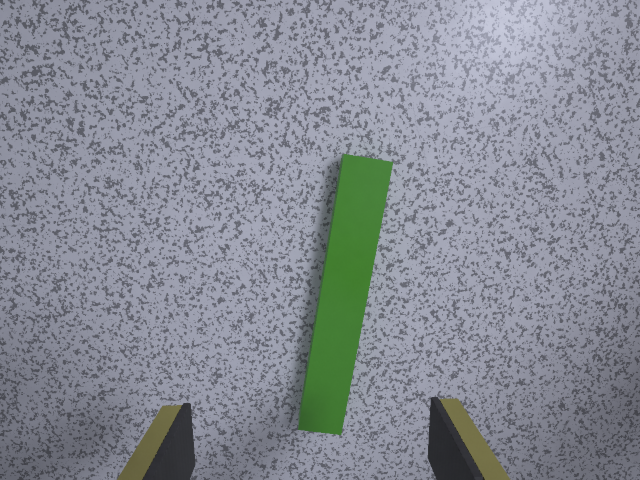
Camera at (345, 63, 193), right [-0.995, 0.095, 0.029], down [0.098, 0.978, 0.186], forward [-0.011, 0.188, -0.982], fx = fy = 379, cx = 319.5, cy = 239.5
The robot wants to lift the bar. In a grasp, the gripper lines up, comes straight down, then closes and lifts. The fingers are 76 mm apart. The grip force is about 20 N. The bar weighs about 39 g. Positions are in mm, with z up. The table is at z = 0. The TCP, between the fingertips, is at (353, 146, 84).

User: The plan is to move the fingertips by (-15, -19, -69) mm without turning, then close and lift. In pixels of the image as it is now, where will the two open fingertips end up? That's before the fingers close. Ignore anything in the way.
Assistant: (259, 298) and (413, 295)

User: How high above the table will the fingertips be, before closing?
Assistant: 15 mm

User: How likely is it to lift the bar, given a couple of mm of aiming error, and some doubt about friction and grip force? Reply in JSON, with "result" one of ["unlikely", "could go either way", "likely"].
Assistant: {"result": "unlikely"}

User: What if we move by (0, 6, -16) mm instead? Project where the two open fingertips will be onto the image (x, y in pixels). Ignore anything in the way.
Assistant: (209, 418) and (415, 413)

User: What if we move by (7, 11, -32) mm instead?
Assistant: (205, 405) and (389, 401)

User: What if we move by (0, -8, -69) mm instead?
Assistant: (232, 323) and (385, 321)

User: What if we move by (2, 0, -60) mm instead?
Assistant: (226, 347) and (385, 343)

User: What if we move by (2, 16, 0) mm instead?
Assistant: (196, 475) and (425, 469)
